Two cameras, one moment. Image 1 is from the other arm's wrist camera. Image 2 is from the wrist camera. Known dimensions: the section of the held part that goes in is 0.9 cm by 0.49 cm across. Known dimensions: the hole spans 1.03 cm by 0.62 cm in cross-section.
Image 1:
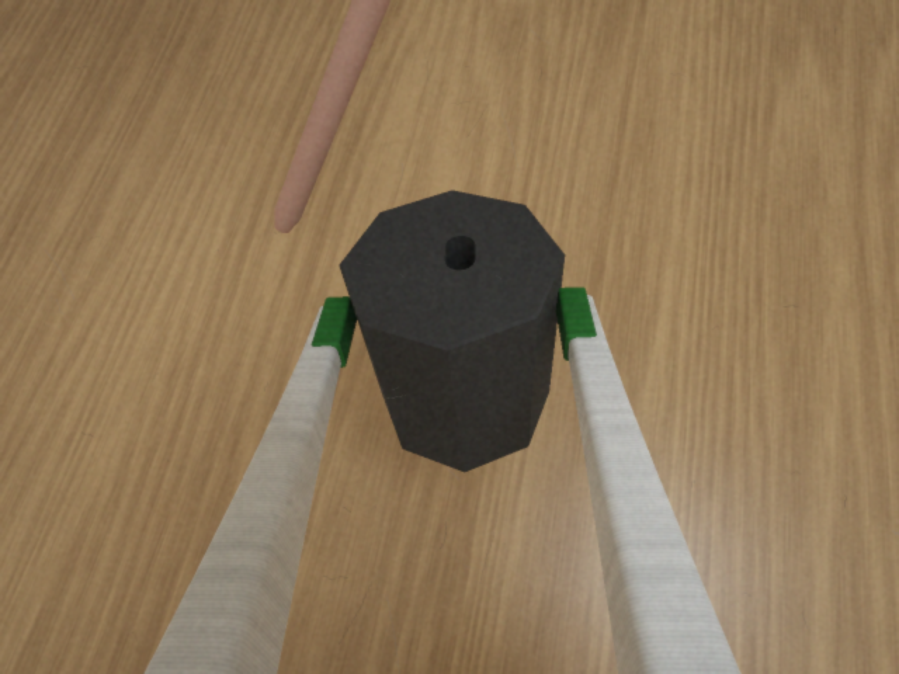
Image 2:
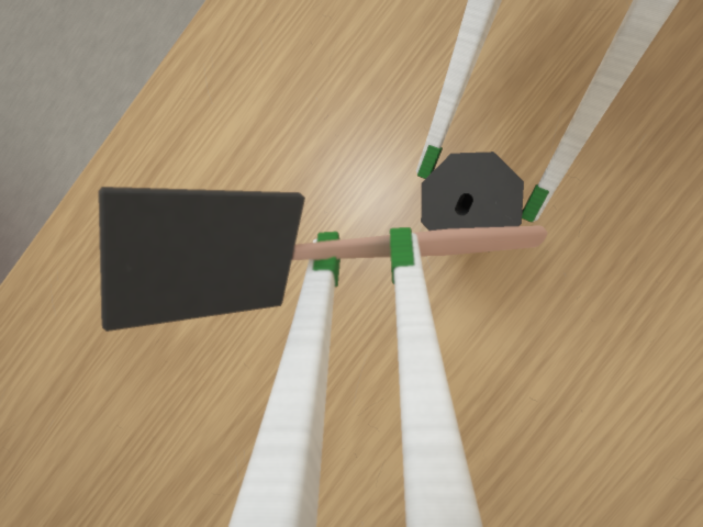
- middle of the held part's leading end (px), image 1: (283, 225)
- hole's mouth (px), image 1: (460, 252)
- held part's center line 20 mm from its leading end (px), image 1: (319, 134)
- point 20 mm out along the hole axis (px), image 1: (452, 168)
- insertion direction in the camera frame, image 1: [0.08, 0.62, 0.78]
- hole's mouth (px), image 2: (464, 204)
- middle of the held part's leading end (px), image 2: (542, 236)
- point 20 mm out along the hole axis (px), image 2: (460, 207)
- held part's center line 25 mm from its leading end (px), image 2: (505, 238)
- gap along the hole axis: 10.4 mm
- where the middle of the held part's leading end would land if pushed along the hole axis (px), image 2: (540, 232)
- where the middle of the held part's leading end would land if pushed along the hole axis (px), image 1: (299, 263)

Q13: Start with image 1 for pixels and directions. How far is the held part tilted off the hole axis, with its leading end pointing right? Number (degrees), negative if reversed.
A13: -34.9

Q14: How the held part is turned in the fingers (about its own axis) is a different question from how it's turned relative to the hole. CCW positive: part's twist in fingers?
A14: -30.5°

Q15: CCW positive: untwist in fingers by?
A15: +30.5°

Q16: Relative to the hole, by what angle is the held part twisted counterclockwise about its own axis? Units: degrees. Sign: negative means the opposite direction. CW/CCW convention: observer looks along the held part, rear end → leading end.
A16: -0.7
